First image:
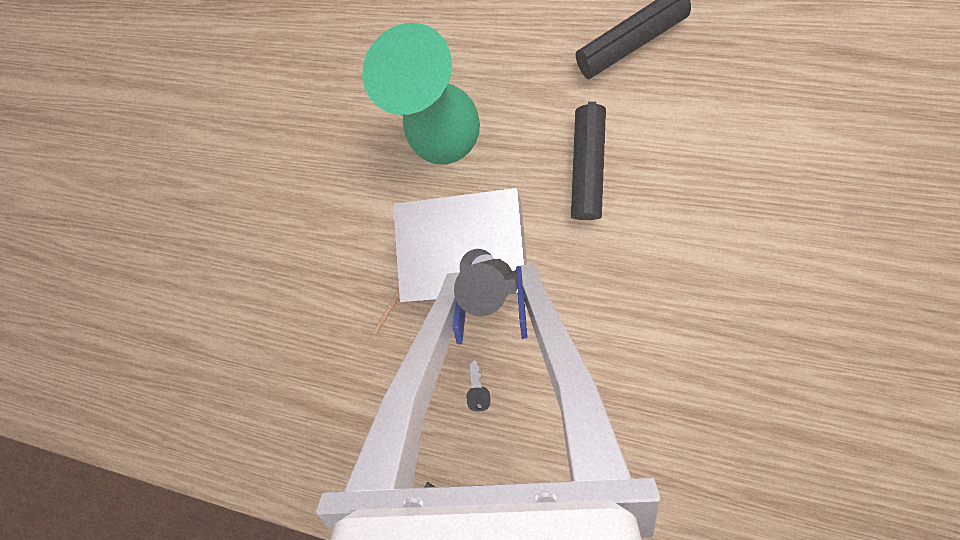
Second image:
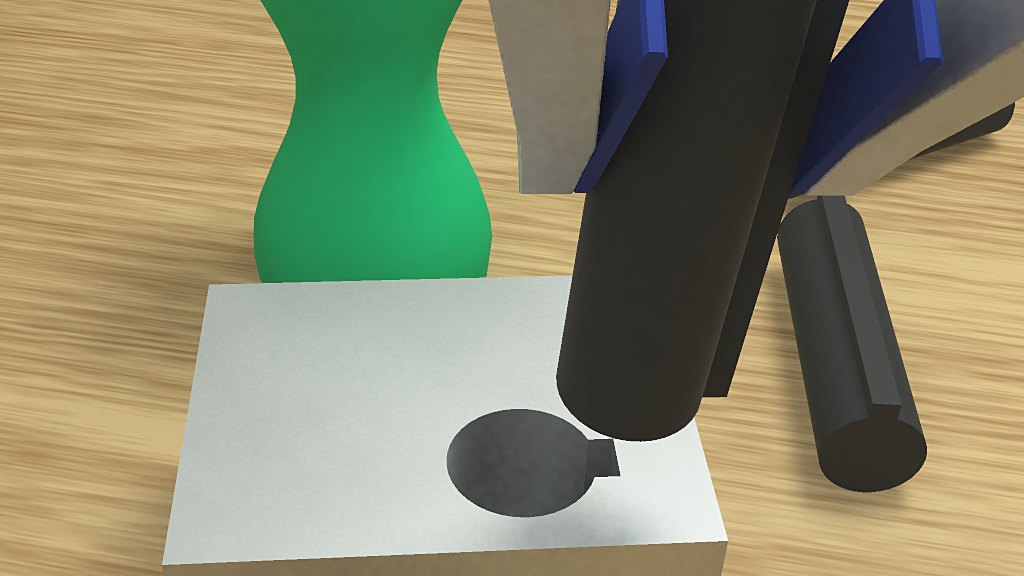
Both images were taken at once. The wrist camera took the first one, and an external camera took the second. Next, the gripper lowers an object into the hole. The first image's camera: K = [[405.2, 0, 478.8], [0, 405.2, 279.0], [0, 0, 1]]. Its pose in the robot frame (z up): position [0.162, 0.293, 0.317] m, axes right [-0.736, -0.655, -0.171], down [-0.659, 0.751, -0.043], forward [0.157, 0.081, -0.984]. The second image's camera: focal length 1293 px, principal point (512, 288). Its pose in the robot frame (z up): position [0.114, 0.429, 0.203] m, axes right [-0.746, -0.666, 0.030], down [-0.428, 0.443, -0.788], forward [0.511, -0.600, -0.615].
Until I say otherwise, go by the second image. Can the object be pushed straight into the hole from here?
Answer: No. Swing the object's rear end 4° left and 6° farther from the camera, pivoting on its tip. Shift the object 16.0 mm left and 6.6 mm farther from the camera. Then guide it straight in.
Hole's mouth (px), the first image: (477, 267)
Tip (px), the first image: (495, 277)
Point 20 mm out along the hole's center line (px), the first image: (472, 264)
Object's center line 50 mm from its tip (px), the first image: (487, 283)
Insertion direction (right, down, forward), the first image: [0.17, 0.04, 0.98]
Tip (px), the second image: (628, 383)
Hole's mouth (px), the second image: (521, 460)
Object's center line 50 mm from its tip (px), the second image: (688, 120)
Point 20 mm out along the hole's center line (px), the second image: (525, 371)
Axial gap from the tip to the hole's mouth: 25.2 mm
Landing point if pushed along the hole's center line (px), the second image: (615, 498)
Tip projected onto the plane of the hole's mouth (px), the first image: (500, 278)
